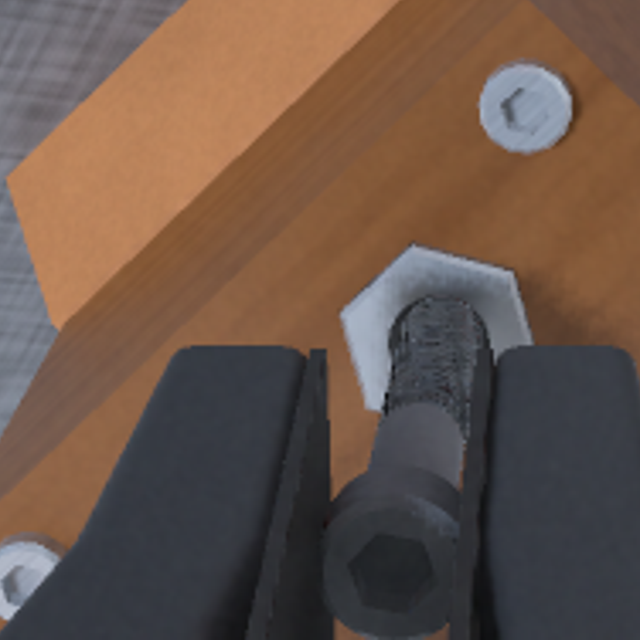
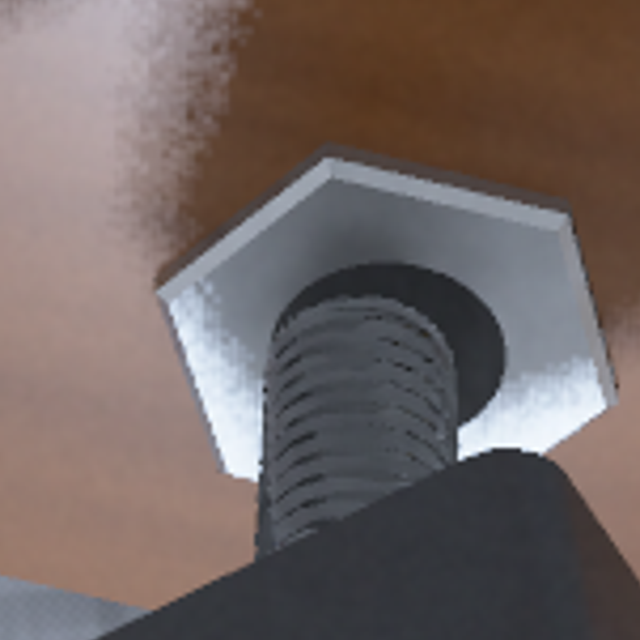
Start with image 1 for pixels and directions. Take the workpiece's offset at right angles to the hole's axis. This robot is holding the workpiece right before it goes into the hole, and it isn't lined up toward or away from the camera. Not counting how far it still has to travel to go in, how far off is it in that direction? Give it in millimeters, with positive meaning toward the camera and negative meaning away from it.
+0.9 mm
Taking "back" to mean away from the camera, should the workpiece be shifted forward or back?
back
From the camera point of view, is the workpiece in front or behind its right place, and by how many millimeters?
In front, 0.9 mm
